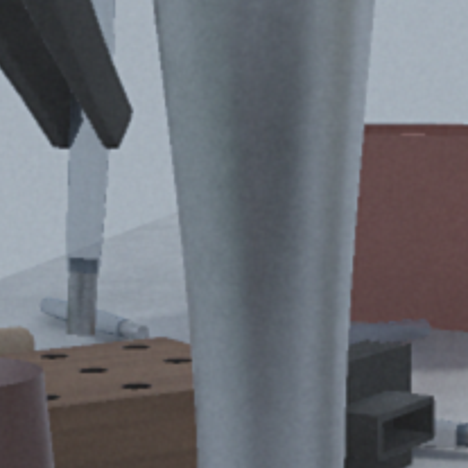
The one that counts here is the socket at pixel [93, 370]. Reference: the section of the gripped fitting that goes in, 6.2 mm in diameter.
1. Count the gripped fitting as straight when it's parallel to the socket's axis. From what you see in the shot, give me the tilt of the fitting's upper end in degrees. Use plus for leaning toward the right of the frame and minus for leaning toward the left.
4°
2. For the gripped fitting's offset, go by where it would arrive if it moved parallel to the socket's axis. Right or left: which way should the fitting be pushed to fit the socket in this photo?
It should be pushed to the right.
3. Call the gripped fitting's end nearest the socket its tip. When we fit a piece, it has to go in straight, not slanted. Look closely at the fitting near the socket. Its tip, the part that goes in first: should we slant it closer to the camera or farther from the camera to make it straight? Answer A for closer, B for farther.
B
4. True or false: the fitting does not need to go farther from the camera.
False
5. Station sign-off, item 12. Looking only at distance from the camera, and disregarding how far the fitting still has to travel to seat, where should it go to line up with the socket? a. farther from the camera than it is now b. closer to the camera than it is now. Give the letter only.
a
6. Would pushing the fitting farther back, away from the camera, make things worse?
No
